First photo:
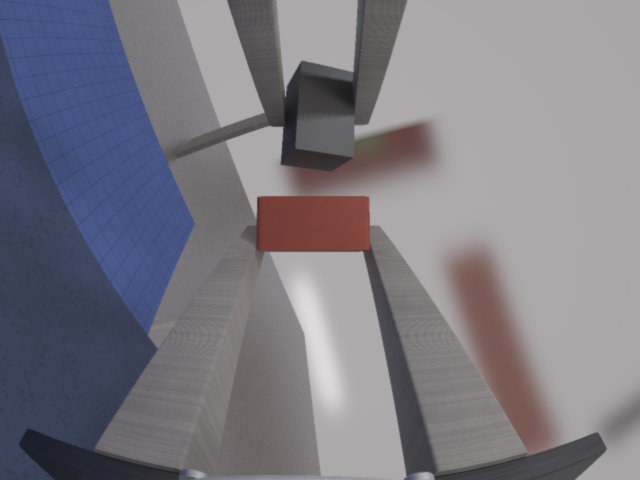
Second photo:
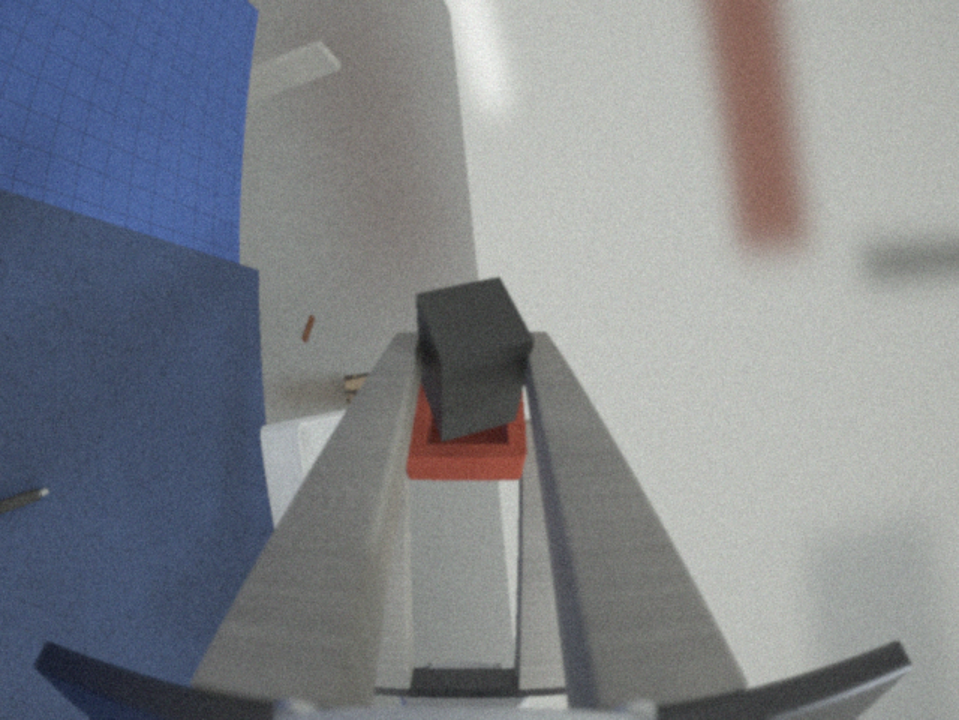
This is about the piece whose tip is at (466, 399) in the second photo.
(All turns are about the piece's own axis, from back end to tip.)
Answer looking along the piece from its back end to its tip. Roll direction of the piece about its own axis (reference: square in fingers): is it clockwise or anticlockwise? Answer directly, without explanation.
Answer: anticlockwise
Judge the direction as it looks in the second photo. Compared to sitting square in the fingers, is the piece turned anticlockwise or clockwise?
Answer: anticlockwise
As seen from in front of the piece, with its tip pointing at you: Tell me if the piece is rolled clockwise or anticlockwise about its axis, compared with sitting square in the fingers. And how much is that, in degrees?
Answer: clockwise, 19.3°
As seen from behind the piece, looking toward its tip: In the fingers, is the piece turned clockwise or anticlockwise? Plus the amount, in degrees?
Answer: anticlockwise, 19.3°
